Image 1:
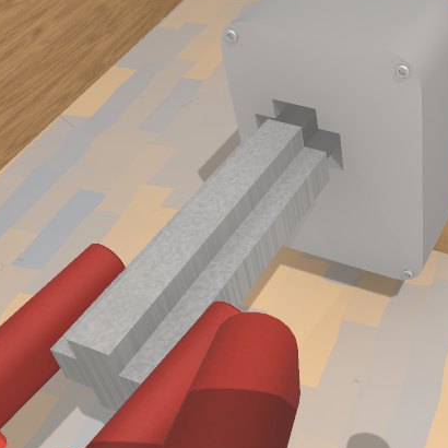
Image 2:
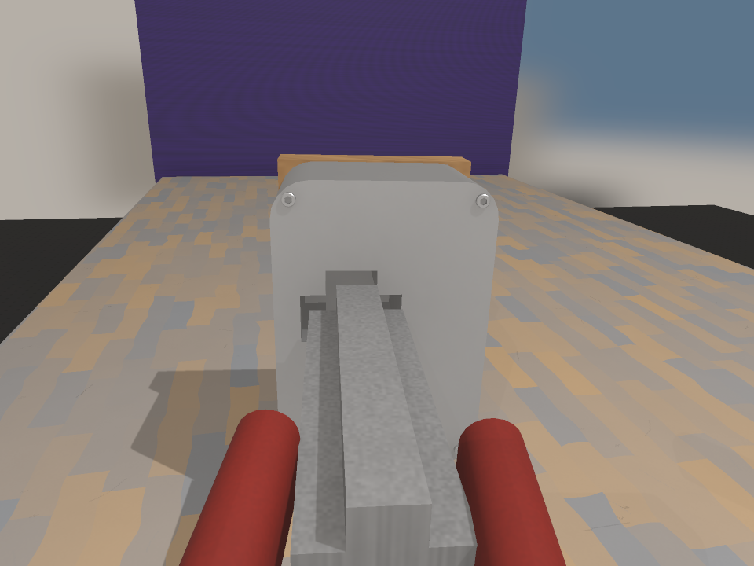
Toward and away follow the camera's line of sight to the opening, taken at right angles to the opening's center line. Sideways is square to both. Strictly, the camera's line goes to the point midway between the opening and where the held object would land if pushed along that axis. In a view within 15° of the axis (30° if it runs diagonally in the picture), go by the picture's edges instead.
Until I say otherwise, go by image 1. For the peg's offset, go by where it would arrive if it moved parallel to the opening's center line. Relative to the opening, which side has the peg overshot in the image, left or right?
Right
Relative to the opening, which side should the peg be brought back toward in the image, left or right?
Left
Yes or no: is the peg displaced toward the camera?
Yes
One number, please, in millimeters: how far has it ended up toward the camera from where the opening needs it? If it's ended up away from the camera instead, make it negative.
+1.0 mm
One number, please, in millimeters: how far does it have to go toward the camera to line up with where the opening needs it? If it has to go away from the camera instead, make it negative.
-1.0 mm
